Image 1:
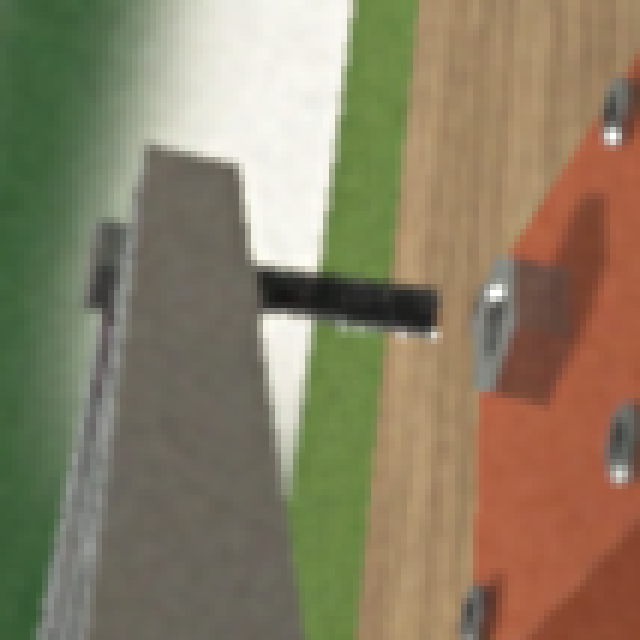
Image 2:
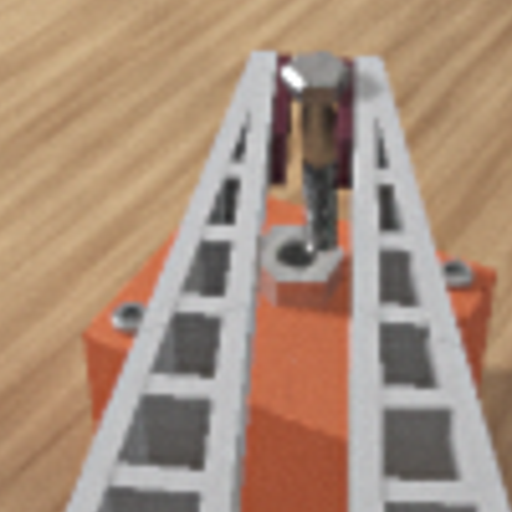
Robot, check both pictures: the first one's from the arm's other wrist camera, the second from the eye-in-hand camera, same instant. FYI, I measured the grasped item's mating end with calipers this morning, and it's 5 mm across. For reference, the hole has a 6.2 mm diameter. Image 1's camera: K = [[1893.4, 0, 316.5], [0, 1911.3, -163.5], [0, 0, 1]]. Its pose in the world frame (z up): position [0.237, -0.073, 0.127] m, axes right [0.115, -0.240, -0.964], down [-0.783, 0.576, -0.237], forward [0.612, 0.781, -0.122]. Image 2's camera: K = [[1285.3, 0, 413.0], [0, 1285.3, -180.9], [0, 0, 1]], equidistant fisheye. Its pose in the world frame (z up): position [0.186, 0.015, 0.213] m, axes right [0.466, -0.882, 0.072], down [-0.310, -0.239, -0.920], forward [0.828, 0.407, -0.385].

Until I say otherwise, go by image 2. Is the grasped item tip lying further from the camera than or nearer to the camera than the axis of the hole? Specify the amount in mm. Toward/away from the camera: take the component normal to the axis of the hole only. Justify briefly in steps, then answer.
Image 2: tip at [322, 243], hole at [297, 252]
Image 1: tip at [434, 313], hole at [493, 322]
Let g be the gap along the axis, d the offset away from image 2's camera, and s the offset to the right in image 2
s ≈ 3.6 mm
In image 2 it looks 1.6 mm out along the axis: 0.74 g + 0.67 d - 0.01 s = 1.6
In image 1 it looks 5.4 mm out along the axis: 0.96 g + 0.22 d - 0.15 s = 5.4
Solving: g = 7.5 mm, d = -5.9 mm
Answer: nearer, 5.9 mm
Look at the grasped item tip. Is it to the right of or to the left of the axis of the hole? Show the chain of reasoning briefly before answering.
Tip at [322, 243], hole at [297, 252]
Gap along the axis ≈ 7.4 mm
Pushed straight in, it lands at [320, 279]
Its miss has a component of 23.8 px to the right
Scale that way ≈ 6.59 px/mm
Offset = 23.8 / 6.59 = 3.6 mm
Answer: right
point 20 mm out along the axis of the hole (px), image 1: [291, 279]
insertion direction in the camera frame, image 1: [0.96, 0.24, 0.12]
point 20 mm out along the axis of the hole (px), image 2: [300, 151]
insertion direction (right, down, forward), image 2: [-0.07, 0.92, 0.39]
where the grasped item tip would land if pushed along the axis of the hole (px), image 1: [511, 330]
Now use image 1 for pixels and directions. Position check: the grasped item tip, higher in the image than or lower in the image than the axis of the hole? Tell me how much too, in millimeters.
lower, 0.3 mm
